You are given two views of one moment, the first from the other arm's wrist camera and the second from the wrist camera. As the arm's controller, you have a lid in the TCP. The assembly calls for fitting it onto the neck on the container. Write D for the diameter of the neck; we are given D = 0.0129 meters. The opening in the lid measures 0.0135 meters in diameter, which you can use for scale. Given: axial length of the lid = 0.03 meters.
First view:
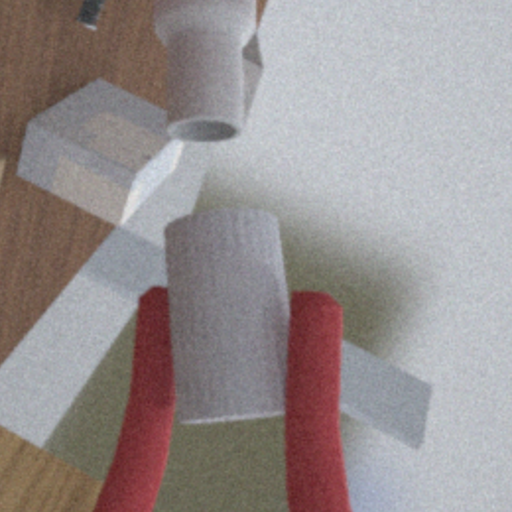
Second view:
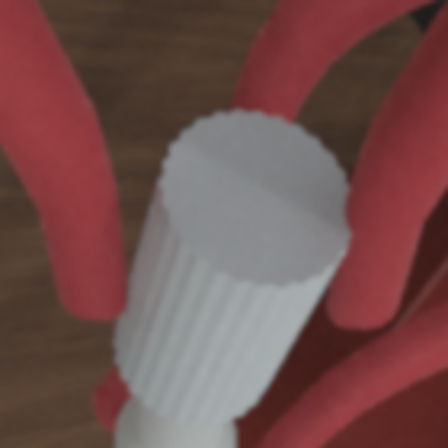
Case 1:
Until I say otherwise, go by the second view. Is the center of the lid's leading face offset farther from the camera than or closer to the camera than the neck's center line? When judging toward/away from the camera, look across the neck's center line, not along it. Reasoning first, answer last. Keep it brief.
The second view: leading end at x=193, y=352, neck at x=186, y=374
The first view: leading end at x=220, y=226, neck at x=204, y=131
Let g be the gap along the axis, d the offset away from the second view's camera, and s the offset to the right in the second view
s ≈ 0.3 mm
In the second view it looks 2.6 mm out along the axis: 0.46 g + 0.89 d = 2.6
In the first view it looks 15.5 mm out along the axis: 0.94 g - 0.3 d - 0.16 s = 15.5
Solving: g = 15.0 mm, d = -4.8 mm
So: Closer
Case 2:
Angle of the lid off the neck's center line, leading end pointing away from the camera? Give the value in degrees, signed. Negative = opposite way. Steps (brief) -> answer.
If it were straight, the lid would be seen about 29° from end-on
It's seen about 31° from end-on
Its back end leans 31 - 29 = 2° farther from the camera, so its leading end points closer to the camera
So: -2
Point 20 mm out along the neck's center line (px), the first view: x=204, y=251
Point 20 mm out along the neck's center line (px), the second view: x=201, y=293
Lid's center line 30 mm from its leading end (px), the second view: x=259, y=197
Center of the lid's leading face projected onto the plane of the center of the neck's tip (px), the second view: x=183, y=408
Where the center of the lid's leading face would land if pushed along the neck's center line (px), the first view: x=219, y=140
